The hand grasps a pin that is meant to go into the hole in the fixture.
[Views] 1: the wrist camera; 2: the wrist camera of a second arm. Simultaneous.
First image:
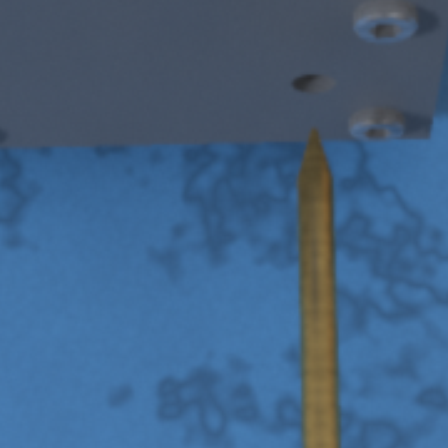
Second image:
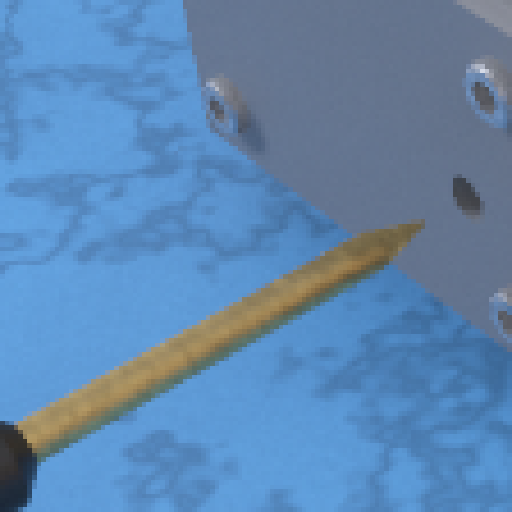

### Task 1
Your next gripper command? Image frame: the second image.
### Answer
It's lined up and straight, so slide it straight in.
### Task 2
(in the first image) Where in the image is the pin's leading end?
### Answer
x=314, y=128
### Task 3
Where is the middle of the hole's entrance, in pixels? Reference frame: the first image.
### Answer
x=313, y=83
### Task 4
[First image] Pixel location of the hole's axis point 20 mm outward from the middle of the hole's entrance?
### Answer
x=317, y=294
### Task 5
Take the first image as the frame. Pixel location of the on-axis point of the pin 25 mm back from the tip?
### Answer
x=320, y=401
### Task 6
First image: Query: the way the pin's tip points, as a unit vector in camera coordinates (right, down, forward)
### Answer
[-0.01, -0.95, 0.31]
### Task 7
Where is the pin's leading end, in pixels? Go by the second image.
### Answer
x=422, y=223
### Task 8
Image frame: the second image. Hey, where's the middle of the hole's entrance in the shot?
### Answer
x=467, y=199
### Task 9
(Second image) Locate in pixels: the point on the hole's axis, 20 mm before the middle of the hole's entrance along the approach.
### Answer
x=260, y=313
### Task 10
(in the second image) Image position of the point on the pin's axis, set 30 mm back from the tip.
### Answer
x=98, y=403
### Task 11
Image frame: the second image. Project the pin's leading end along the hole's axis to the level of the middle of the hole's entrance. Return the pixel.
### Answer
x=466, y=199
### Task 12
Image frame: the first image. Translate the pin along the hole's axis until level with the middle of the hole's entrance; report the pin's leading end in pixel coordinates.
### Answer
x=313, y=83
